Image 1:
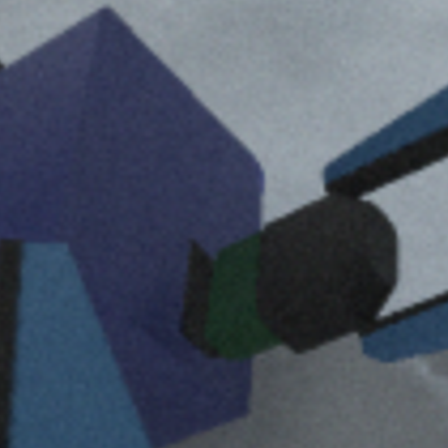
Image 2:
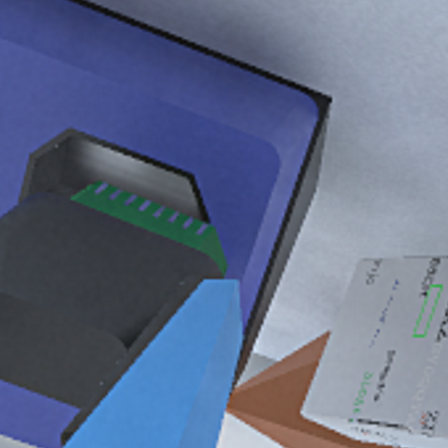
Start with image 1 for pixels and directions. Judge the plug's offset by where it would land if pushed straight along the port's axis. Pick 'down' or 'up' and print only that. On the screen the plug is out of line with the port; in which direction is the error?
down

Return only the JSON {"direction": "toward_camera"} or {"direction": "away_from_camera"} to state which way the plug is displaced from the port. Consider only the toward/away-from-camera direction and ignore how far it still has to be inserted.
{"direction": "toward_camera"}

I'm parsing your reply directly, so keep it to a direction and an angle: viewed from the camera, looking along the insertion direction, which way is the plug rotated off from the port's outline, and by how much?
clockwise 2°

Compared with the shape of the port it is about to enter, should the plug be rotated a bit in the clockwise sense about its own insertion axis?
No
